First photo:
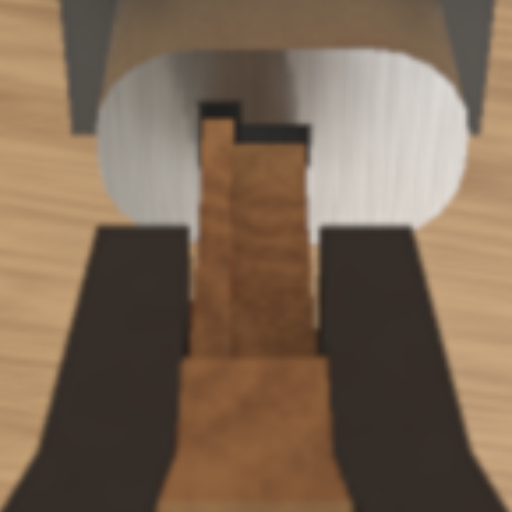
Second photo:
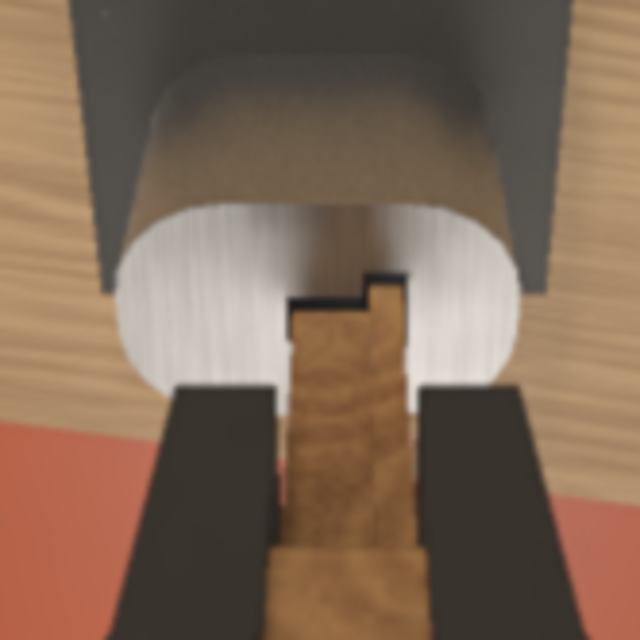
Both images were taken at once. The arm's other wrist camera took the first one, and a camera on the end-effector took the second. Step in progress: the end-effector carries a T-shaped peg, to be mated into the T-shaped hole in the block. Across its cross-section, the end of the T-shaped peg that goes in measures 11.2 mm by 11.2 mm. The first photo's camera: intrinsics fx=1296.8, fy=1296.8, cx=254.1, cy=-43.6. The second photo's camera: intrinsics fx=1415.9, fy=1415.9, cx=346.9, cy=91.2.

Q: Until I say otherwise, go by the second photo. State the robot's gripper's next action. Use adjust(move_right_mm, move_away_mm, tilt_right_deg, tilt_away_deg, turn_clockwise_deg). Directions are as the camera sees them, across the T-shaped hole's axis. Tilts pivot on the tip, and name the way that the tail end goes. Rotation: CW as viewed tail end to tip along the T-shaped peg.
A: adjust(0.0, 0.4, 0, 0, 0)
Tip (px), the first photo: (254, 158)
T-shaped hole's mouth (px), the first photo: (254, 145)
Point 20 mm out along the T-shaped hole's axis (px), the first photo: (254, 274)
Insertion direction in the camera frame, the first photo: [0.00, -0.51, 0.86]
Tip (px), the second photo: (347, 327)
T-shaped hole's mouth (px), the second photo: (347, 320)
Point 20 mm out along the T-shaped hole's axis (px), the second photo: (346, 462)
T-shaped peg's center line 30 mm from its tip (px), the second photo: (347, 560)
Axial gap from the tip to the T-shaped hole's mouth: 2 mm
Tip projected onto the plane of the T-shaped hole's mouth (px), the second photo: (347, 317)
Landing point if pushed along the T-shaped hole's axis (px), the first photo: (254, 148)
